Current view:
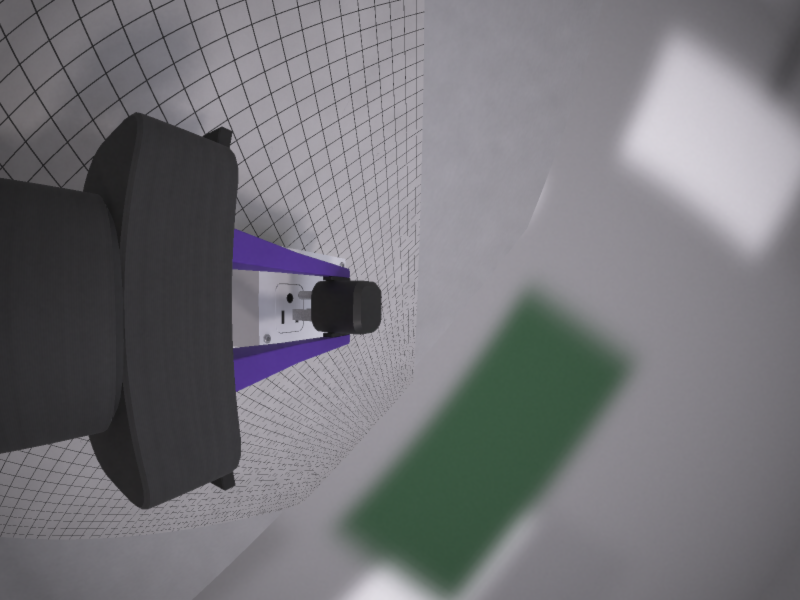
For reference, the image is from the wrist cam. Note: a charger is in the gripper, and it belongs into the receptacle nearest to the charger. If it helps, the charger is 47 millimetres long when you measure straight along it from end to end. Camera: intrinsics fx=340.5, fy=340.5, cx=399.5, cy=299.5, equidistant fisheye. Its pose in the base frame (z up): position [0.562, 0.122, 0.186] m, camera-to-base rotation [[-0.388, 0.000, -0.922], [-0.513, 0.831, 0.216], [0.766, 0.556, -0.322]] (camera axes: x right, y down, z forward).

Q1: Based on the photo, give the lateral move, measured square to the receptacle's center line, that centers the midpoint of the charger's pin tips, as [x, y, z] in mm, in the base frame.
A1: [0.1, 1.5, 1.0]

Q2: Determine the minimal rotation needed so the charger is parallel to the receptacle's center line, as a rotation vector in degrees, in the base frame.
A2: [1, 0, 0]

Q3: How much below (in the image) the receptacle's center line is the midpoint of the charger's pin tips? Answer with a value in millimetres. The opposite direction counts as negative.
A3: -1.8

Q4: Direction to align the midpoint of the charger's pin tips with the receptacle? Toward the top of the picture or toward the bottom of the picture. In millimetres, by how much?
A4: 1.8 mm down

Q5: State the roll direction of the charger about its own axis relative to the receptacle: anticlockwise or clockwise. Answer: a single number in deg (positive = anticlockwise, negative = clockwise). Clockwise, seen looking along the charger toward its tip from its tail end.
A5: 0.0
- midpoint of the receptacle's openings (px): [290, 308]
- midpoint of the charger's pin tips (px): [300, 305]
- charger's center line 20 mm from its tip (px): [327, 306]
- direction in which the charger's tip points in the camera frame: [-0.92, -0.02, 0.39]
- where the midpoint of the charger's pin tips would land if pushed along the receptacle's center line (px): [290, 305]
